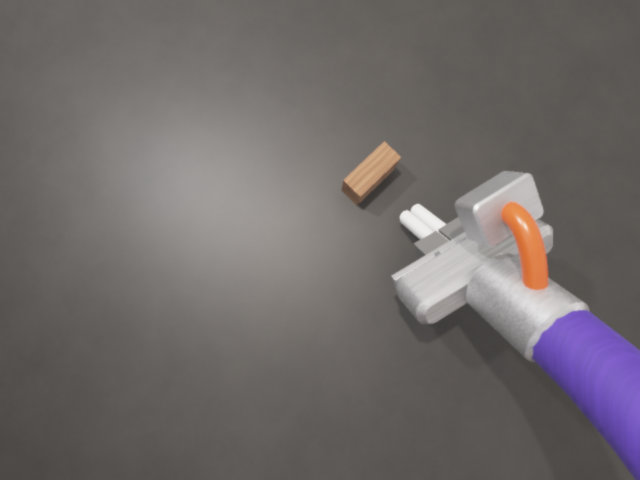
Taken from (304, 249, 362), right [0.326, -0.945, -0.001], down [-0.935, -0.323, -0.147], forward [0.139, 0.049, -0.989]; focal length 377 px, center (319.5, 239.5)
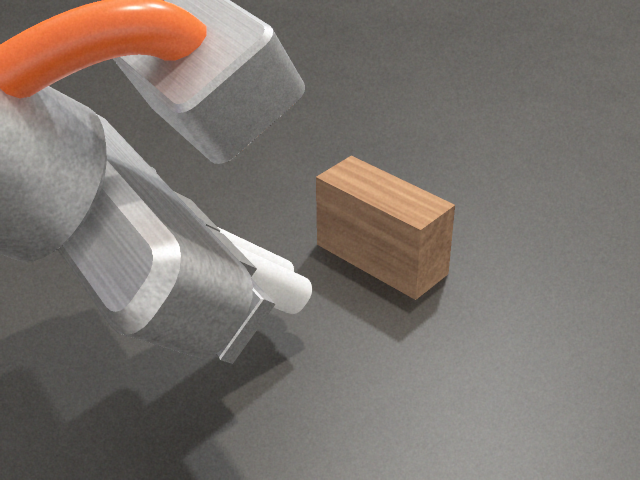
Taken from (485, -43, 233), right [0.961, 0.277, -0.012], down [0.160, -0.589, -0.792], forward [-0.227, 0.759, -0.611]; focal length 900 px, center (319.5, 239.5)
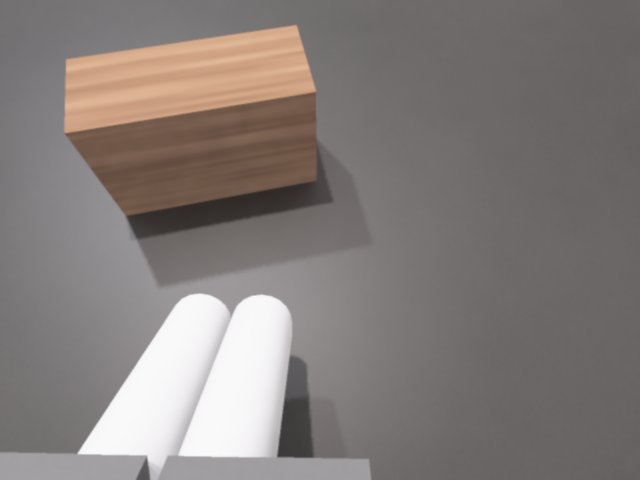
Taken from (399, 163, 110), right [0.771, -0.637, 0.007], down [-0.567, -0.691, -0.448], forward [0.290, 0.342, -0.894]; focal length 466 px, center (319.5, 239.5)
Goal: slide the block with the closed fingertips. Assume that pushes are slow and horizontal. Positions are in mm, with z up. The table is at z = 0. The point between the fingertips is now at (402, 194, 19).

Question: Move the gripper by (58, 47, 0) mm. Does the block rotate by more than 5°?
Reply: Yes.
